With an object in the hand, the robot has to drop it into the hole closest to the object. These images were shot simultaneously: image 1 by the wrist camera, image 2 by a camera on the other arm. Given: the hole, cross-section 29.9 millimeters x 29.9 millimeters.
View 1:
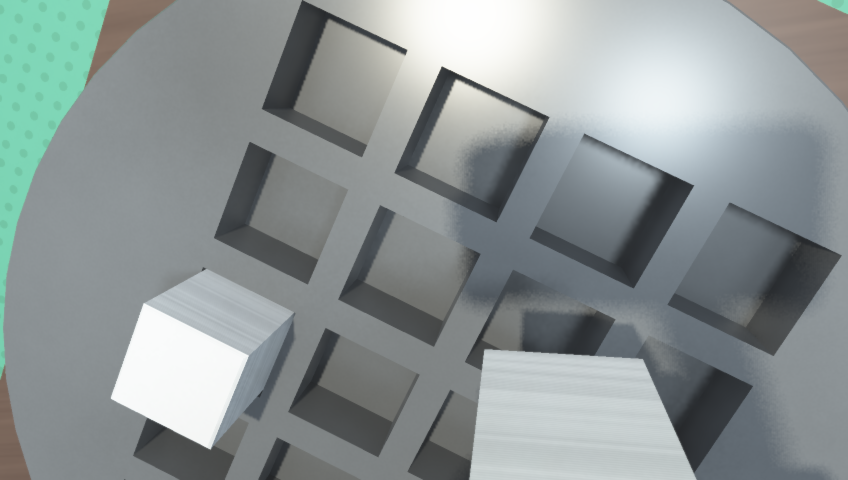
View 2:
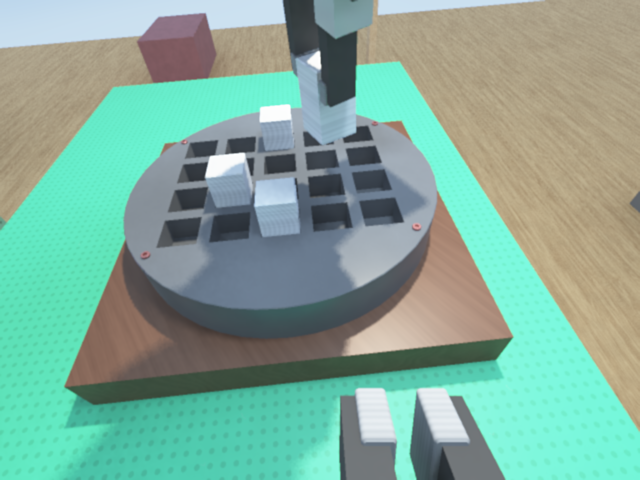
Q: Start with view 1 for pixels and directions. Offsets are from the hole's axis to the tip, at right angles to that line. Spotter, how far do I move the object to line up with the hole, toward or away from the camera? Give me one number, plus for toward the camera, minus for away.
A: -4.0 mm

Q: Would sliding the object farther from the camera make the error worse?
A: No

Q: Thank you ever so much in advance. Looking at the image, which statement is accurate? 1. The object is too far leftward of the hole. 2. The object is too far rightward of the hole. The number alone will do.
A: 2

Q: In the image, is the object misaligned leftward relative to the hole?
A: No

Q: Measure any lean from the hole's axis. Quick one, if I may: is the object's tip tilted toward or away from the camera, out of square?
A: Toward

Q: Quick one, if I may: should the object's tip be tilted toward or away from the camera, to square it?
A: Away

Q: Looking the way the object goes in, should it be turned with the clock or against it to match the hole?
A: With it

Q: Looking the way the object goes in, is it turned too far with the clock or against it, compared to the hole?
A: Against it
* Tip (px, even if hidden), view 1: (557, 421)
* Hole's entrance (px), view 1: (538, 341)
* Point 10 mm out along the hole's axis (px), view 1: (539, 356)
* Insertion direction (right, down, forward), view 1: [0.15, -0.22, 0.96]
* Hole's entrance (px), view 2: (325, 185)
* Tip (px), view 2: (329, 131)
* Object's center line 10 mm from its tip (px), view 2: (328, 118)
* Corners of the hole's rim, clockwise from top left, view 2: (307, 176), (340, 173), (345, 194), (309, 198)
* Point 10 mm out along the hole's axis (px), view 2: (325, 175)
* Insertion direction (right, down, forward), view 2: [0.06, 0.68, 0.73]
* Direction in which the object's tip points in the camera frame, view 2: [0.08, 0.66, 0.75]
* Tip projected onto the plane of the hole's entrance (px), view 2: (331, 185)
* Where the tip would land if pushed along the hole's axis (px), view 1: (547, 326)
